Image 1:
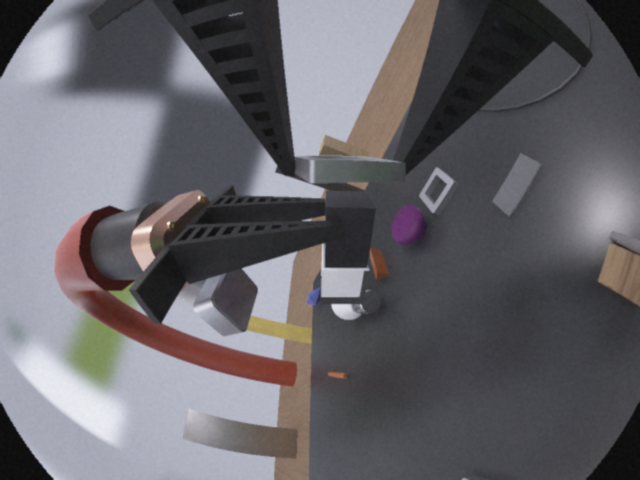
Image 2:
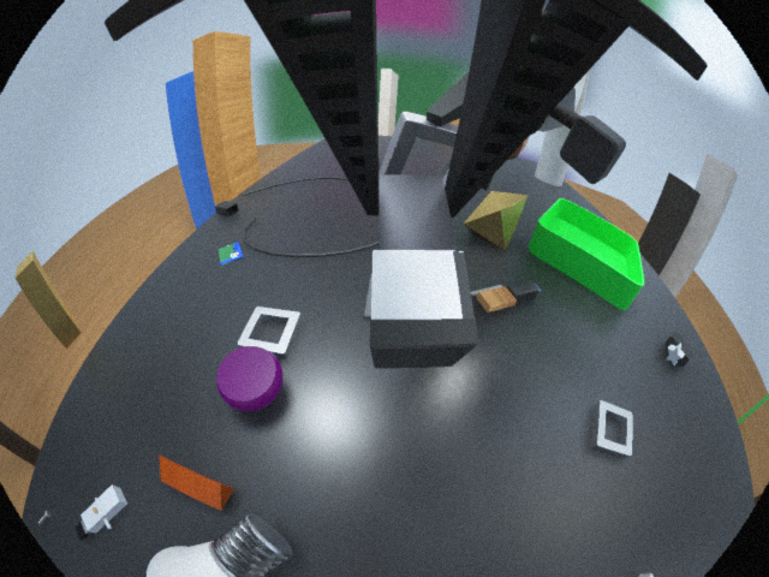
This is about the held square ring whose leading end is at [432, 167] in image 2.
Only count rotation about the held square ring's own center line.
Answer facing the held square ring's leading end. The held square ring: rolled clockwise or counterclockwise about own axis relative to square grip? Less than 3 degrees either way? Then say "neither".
clockwise
